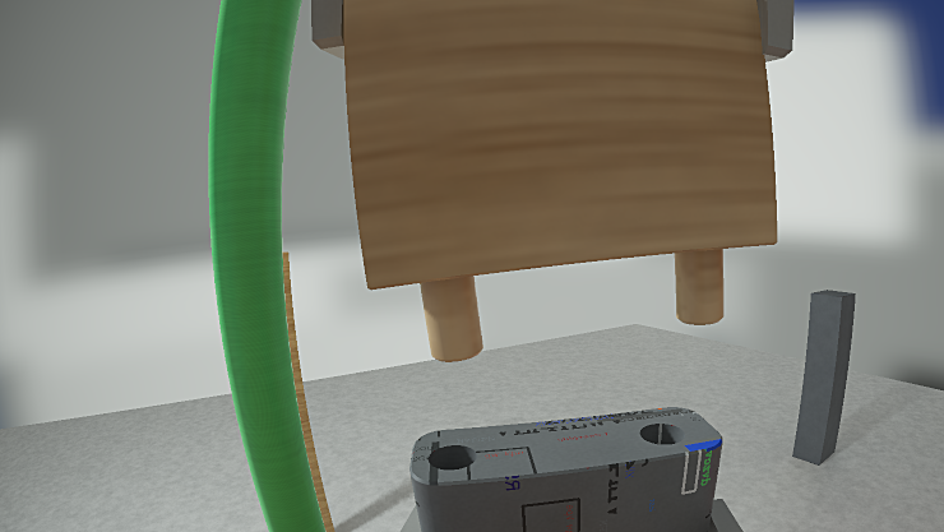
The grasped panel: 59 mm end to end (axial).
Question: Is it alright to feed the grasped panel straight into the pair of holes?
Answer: No. Swing the grasped panel's tail end 4° to the right, pivoting on its leading end. Move the grasped panel 4.4 mm to the left and 5.7 mm away from the viewer. Then guide it straight in.
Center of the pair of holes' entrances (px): (561, 447)
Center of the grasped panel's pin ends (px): (585, 336)
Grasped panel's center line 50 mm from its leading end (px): (559, 34)
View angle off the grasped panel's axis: 73°
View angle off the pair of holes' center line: 60°
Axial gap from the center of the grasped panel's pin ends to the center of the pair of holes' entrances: 24.3 mm
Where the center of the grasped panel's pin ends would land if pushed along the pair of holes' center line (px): (584, 461)
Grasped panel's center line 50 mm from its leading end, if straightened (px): (583, 34)
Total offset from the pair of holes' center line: 7.2 mm
